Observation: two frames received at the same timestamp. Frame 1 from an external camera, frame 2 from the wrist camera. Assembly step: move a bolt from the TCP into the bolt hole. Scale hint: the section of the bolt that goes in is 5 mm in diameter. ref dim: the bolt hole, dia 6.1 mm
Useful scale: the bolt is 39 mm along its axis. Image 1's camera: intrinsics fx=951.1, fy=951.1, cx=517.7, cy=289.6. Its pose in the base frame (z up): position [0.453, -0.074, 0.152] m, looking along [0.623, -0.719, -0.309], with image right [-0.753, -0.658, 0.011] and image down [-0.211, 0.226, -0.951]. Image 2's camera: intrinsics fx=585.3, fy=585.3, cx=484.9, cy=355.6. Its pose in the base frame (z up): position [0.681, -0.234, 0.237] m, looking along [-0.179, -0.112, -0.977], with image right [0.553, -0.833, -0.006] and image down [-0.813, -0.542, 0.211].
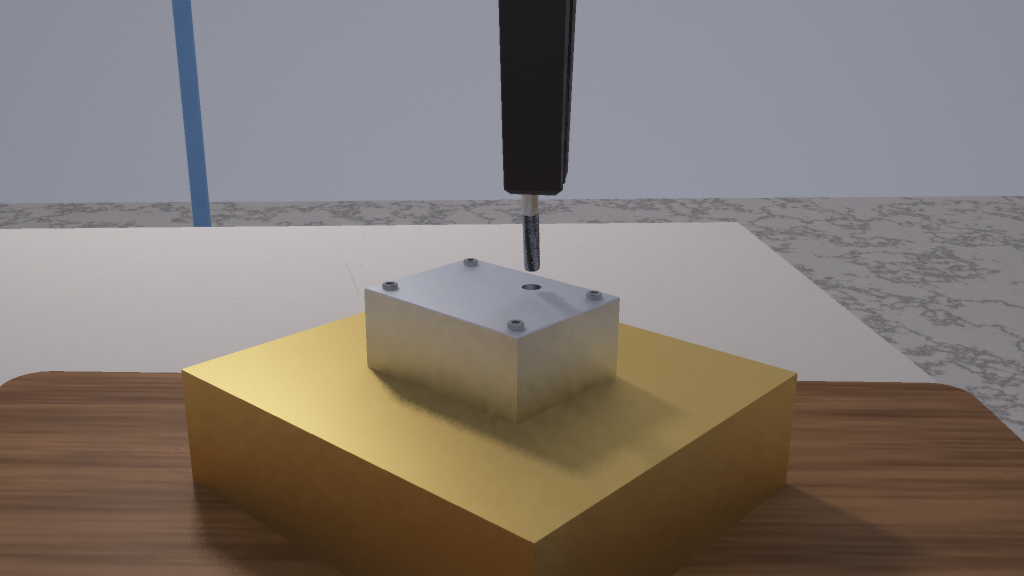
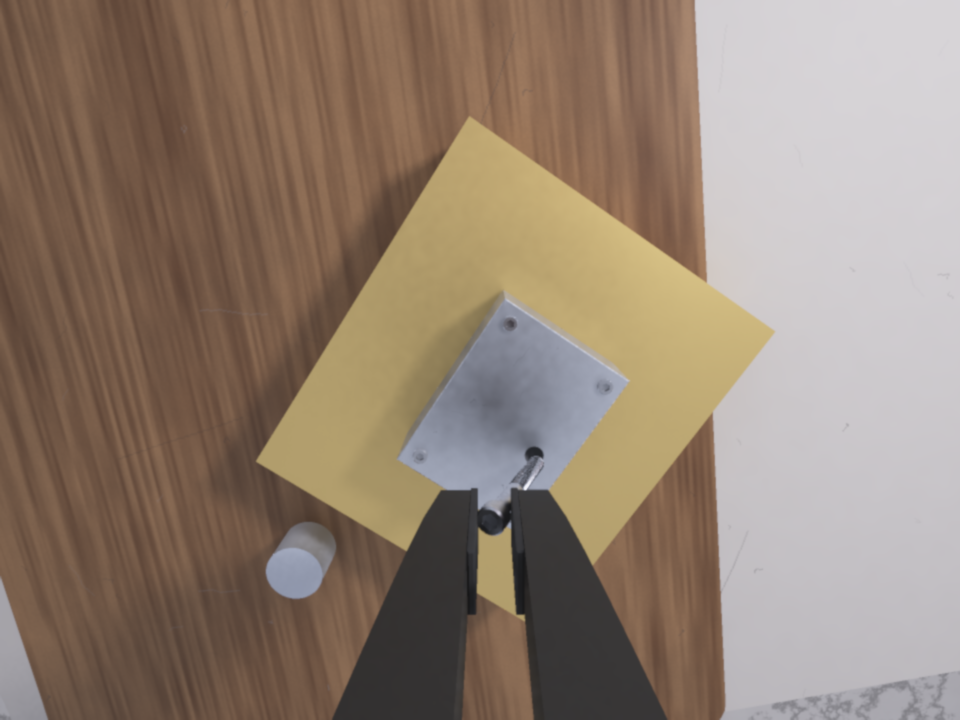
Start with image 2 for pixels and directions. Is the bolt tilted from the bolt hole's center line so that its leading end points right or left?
right

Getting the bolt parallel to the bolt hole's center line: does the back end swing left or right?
right

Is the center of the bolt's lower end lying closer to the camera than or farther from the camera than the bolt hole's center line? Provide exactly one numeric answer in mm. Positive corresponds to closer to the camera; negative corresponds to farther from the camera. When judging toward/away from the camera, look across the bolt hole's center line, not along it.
0
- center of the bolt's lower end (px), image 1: [532, 267]
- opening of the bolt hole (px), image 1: [531, 287]
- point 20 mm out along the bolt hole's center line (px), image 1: [532, 223]
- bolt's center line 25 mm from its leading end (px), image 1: [530, 198]
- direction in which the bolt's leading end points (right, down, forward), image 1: [0.03, 0.77, 0.63]
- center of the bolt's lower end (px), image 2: [536, 463]
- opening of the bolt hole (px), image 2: [534, 455]
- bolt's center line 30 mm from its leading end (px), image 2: [502, 506]
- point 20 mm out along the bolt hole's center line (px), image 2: [539, 482]
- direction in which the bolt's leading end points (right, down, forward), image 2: [0.37, -0.20, 0.91]
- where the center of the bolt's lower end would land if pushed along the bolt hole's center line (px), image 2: [535, 455]
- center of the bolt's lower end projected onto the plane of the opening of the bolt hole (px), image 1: [531, 286]
